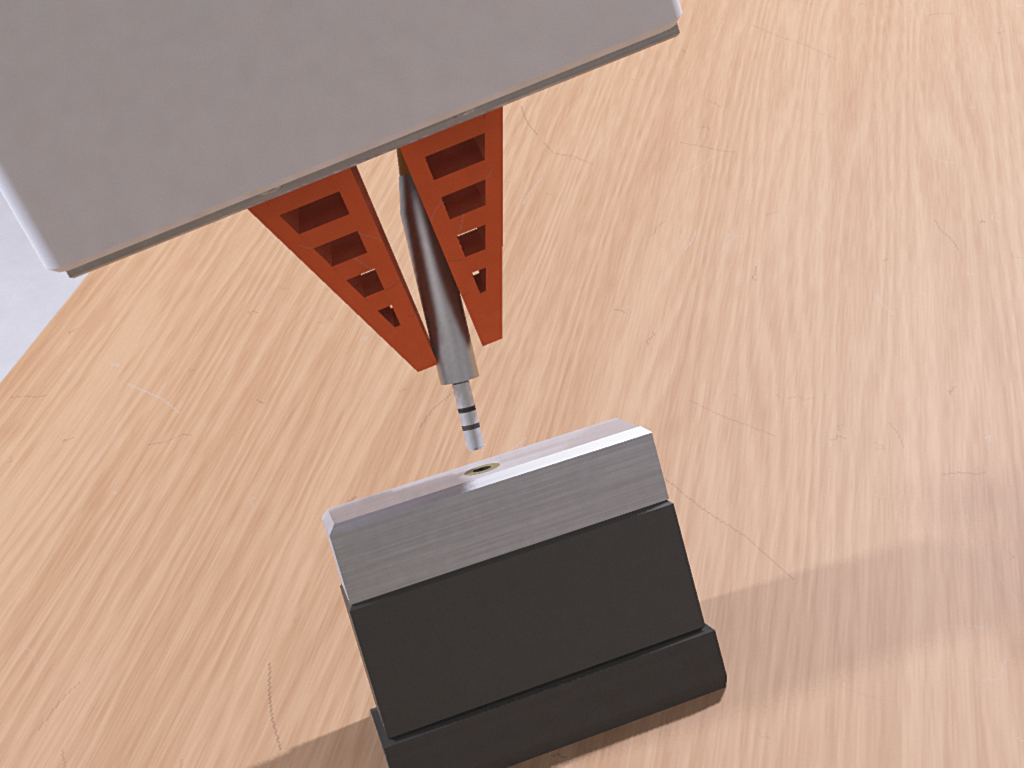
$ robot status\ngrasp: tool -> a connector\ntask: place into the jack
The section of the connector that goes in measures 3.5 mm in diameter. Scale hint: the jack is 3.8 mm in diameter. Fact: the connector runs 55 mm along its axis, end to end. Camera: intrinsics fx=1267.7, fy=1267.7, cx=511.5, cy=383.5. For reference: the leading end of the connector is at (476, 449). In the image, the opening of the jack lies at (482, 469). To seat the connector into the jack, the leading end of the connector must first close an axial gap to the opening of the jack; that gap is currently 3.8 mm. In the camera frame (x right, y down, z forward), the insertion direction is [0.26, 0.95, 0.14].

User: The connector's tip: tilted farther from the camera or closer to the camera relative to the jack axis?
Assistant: Closer

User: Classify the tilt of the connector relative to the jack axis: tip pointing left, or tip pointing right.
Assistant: Left

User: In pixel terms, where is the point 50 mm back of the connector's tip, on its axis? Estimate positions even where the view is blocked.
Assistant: (417, 199)

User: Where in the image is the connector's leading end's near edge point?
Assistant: (476, 450)

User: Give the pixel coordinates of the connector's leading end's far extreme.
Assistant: (475, 448)

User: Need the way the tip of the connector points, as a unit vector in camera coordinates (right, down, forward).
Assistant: [0.22, 0.97, 0.10]

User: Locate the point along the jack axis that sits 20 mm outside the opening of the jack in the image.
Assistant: (454, 371)
